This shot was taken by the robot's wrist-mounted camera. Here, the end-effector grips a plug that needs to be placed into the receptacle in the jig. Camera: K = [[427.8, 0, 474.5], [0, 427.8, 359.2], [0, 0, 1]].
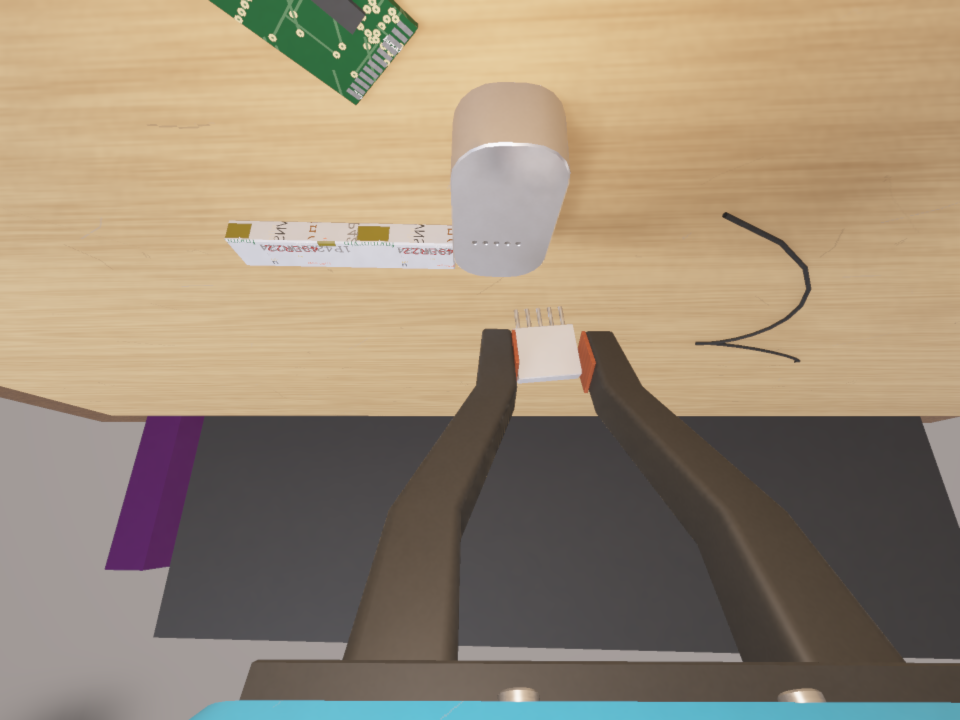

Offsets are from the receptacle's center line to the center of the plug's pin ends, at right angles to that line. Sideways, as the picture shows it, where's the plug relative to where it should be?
Too far right
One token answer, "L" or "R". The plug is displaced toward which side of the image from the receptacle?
R
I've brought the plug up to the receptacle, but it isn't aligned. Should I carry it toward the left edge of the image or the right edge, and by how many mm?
The left edge, 12.6 mm
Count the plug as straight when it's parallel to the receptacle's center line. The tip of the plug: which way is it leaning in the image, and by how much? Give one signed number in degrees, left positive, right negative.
6°
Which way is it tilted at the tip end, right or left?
left
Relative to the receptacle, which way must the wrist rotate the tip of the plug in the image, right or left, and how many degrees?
Right, 6 degrees
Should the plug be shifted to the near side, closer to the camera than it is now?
Yes
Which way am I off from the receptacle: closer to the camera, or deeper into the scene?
Deeper into the scene.
